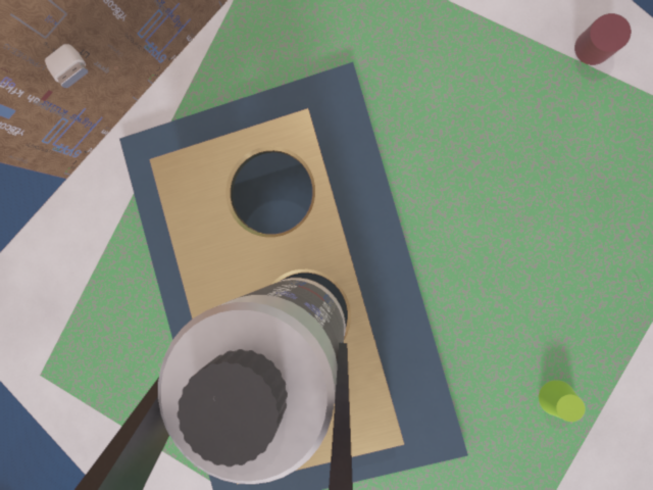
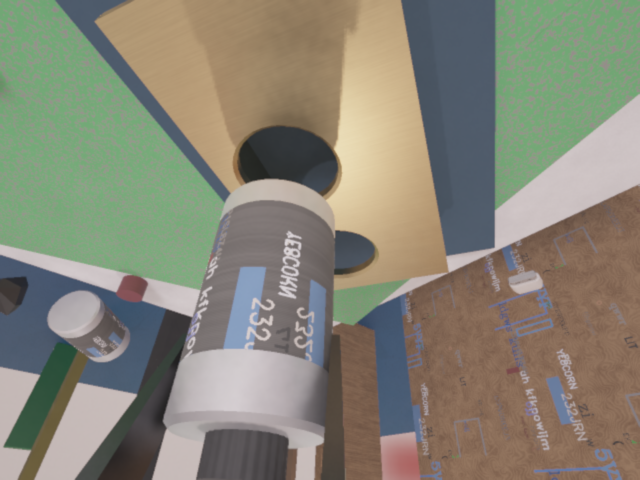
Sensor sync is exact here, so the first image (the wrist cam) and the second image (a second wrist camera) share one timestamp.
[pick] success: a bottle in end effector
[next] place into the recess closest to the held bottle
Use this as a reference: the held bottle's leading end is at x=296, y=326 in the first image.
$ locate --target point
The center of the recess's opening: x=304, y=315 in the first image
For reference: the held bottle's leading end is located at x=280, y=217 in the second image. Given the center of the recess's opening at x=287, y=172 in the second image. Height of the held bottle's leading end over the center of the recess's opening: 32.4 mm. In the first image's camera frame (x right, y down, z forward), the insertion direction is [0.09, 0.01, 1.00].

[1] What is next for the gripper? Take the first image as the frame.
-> It's lined up and straight, so slide it straight in.
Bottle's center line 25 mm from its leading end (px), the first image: x=288, y=337
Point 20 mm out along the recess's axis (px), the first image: x=299, y=321
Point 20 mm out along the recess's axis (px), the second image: x=283, y=199
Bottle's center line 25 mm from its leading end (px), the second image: x=273, y=260
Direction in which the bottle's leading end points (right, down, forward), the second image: [0.04, -0.79, 0.61]
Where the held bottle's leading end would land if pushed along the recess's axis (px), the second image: x=286, y=172
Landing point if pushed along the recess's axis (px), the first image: x=305, y=315
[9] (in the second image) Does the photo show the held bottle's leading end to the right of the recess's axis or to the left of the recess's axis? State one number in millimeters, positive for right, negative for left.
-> -0.4
